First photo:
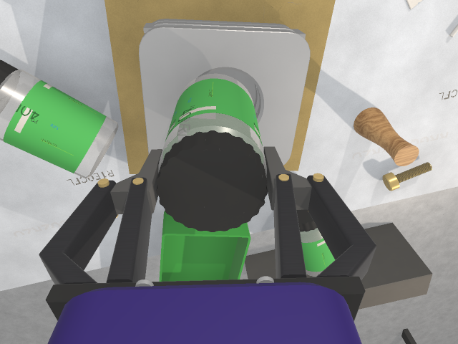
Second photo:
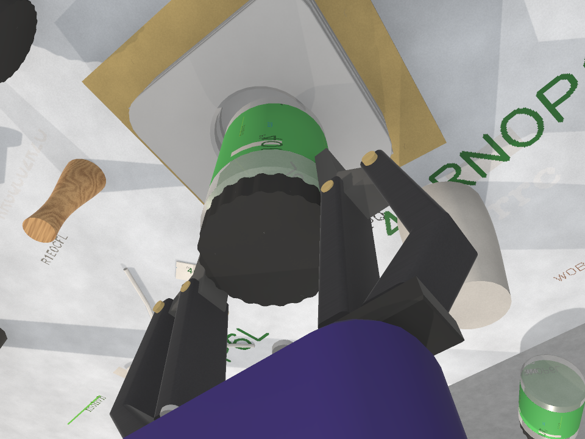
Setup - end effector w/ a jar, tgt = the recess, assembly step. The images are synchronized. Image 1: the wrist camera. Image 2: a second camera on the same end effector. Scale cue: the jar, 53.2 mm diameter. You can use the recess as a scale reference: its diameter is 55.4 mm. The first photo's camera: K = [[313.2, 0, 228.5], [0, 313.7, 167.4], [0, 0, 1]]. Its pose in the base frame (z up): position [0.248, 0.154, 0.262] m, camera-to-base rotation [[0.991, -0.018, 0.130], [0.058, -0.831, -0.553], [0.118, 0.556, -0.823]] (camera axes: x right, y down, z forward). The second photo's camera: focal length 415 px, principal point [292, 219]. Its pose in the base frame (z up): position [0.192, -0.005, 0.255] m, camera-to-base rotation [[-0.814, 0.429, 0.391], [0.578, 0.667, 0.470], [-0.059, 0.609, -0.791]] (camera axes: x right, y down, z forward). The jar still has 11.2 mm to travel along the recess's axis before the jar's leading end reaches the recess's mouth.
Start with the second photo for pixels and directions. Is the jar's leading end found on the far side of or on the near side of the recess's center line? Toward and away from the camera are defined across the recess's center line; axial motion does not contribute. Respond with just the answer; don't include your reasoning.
near side
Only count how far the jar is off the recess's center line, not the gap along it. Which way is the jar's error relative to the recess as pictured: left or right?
Right
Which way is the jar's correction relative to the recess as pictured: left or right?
Left
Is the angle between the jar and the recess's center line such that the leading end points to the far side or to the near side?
far side
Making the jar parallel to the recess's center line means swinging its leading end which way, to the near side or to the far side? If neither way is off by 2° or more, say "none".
near side
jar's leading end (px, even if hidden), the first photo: [215, 110]
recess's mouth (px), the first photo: [224, 107]
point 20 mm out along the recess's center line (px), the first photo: [227, 119]
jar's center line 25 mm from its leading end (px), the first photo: [214, 127]
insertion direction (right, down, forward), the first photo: [-0.12, -0.56, 0.82]
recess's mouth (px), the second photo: [263, 139]
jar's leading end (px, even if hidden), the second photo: [275, 145]
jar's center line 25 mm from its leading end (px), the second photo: [274, 167]
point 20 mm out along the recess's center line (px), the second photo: [259, 157]
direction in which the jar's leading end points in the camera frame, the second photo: [-0.02, -0.56, 0.83]
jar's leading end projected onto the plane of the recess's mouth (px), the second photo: [277, 136]
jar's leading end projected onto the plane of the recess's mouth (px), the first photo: [214, 104]
